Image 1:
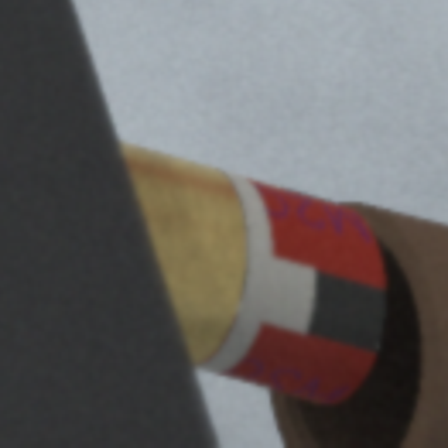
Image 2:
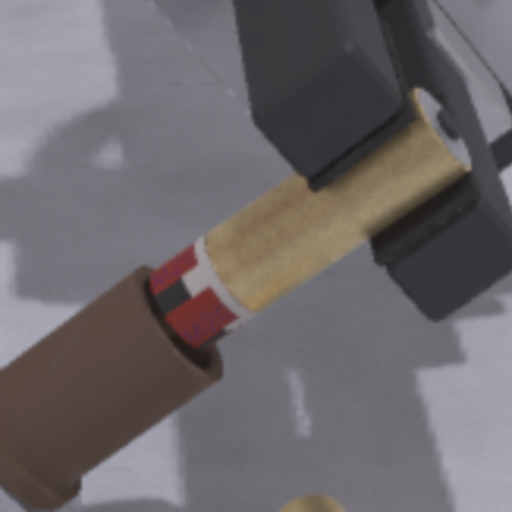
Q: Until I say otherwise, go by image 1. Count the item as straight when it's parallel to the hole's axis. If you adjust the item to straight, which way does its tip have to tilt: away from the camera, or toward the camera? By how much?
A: Away from the camera, 2.0 degrees
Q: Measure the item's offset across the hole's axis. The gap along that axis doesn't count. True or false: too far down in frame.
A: False
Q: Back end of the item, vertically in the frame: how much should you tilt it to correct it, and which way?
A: 1.8°, down
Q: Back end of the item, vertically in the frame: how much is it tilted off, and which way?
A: 1.8°, up
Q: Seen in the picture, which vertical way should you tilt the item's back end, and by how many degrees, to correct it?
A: Down, 1.8°
